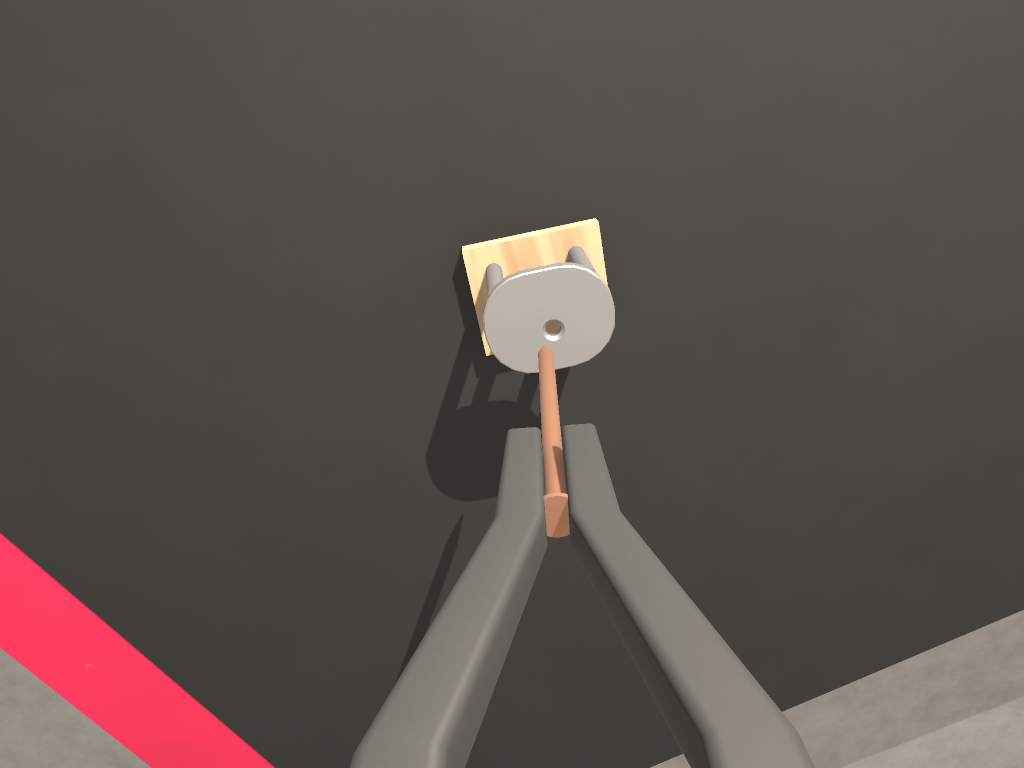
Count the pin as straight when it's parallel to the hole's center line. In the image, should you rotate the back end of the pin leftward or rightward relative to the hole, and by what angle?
Rightward, 4.3°
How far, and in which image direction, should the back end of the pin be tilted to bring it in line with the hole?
4.3° to the right
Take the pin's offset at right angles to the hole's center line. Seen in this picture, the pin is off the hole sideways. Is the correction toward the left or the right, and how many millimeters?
Toward the right, 3.3 mm
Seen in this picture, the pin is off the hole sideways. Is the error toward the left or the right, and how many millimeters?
Toward the left, 3.3 mm
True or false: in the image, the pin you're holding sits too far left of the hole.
True
